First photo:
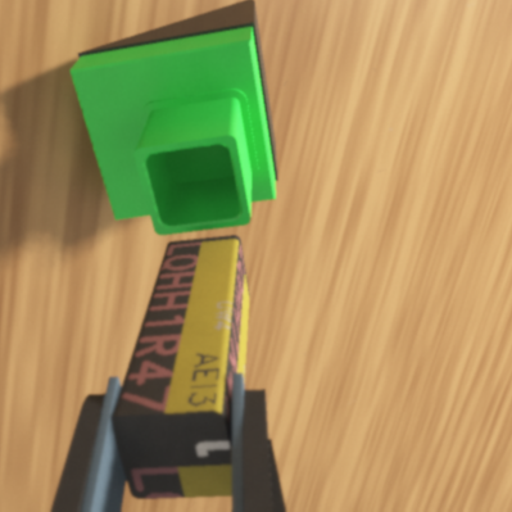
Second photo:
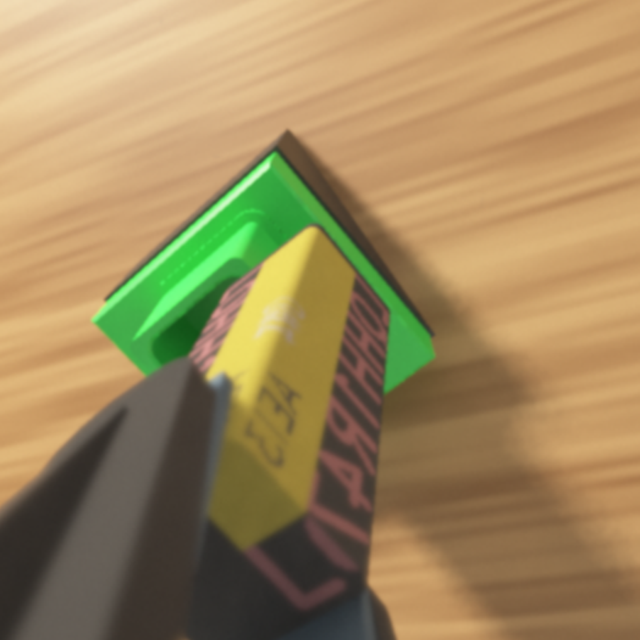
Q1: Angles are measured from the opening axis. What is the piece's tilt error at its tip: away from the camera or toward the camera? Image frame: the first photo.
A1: The tip is off by 5° away from the camera.

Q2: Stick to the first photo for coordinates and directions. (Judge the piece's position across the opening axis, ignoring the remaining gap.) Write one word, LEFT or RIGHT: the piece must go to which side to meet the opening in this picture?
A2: LEFT

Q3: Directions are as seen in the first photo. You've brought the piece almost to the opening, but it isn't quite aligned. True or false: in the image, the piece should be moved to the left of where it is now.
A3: True

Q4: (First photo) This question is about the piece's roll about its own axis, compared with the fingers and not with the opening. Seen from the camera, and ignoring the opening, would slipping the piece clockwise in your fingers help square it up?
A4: Yes

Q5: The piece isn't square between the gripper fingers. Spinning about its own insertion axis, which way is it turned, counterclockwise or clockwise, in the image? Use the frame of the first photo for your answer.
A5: counterclockwise

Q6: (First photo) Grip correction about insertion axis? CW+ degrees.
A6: +4°

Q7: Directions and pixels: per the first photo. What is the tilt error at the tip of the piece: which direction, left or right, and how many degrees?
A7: Right, 2°

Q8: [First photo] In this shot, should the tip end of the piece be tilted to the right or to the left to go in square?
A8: It should be tilted to the left.

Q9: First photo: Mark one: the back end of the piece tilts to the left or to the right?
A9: left

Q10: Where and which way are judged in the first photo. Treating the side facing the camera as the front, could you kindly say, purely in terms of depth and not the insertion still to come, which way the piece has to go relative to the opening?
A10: Toward the front

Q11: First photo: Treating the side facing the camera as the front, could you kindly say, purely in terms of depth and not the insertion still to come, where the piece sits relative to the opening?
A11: Behind it

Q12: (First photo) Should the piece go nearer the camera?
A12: Yes
